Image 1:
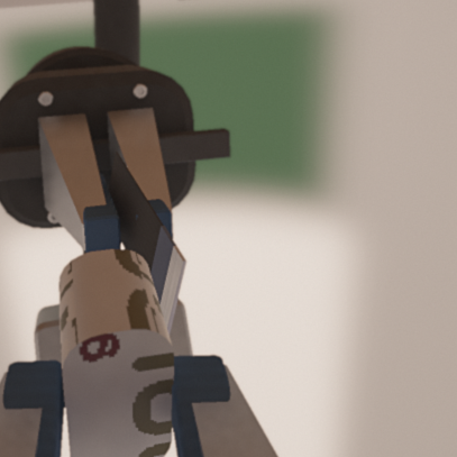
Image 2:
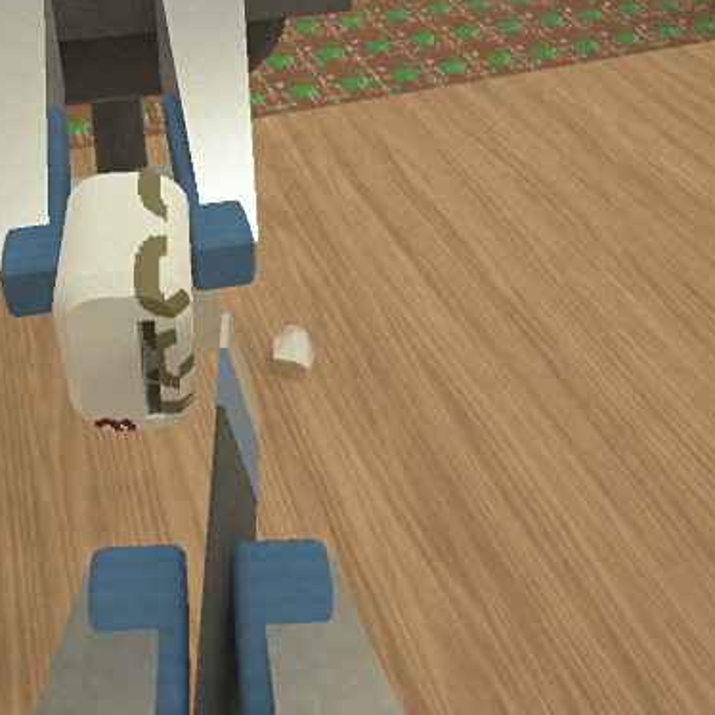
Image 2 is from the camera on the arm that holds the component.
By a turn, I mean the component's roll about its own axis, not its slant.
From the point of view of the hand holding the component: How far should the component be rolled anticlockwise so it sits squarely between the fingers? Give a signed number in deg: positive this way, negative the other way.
-12.0

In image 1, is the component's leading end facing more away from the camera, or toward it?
Toward

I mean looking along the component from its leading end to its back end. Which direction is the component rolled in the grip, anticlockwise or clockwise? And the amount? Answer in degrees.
Clockwise, 12.0°

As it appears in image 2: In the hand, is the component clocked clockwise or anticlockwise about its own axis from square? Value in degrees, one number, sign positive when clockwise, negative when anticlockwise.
-12.0

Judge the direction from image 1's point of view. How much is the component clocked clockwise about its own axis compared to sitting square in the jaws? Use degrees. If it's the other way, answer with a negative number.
12.0
